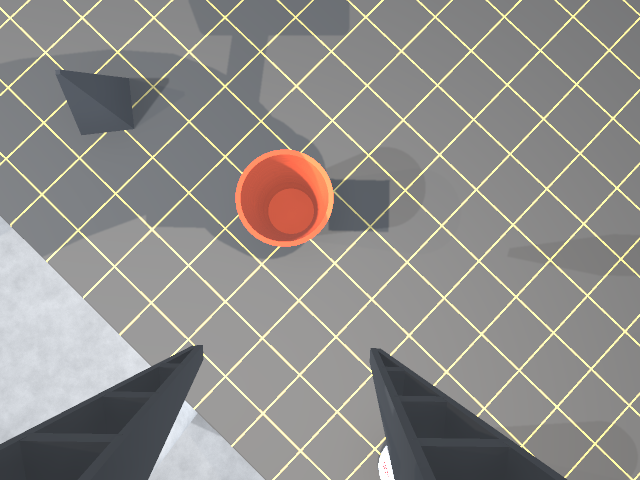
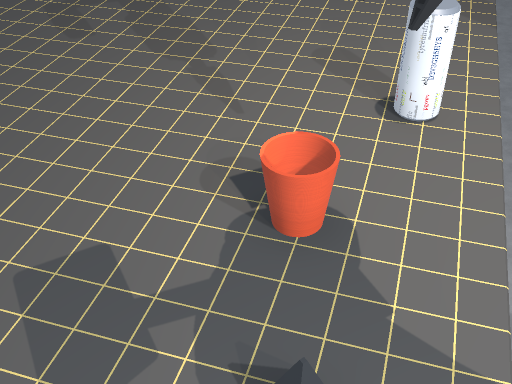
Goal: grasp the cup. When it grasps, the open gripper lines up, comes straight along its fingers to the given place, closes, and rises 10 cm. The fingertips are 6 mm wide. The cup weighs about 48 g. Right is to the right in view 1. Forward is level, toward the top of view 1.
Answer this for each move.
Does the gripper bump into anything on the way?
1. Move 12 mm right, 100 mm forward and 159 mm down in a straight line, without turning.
Yes
